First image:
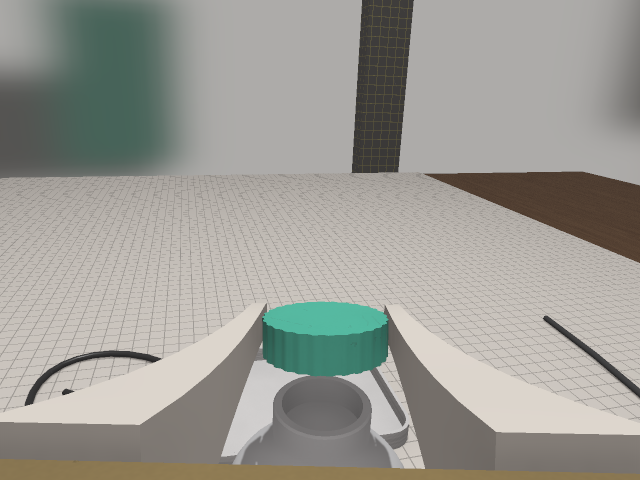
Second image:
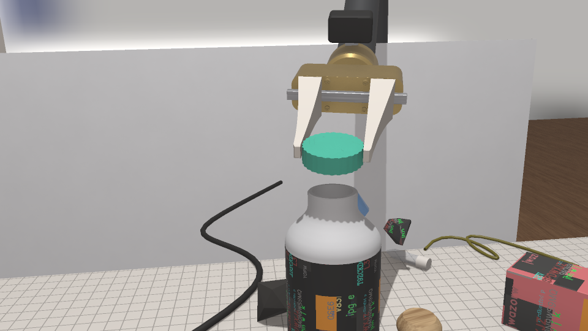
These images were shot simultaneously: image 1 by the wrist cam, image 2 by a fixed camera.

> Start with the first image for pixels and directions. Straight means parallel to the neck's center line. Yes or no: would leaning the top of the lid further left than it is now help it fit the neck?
no

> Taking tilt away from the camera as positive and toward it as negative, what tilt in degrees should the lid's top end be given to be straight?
-12°

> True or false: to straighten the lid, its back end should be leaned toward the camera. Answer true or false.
true

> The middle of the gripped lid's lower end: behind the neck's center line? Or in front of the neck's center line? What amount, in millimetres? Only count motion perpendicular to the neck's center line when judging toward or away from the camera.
1 mm in front

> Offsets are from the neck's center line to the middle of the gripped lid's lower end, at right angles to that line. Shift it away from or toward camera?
Away
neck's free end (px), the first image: (322, 402)
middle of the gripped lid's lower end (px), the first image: (325, 352)
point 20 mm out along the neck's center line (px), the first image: (324, 355)
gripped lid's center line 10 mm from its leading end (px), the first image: (325, 324)
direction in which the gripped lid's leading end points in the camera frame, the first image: [0.00, 1.00, 0.09]
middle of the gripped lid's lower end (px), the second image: (332, 160)
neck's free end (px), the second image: (332, 190)
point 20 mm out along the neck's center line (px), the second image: (332, 164)
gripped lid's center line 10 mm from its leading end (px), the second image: (332, 148)
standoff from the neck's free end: 22 mm
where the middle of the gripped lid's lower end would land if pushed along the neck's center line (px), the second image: (332, 190)
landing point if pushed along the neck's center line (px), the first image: (322, 404)
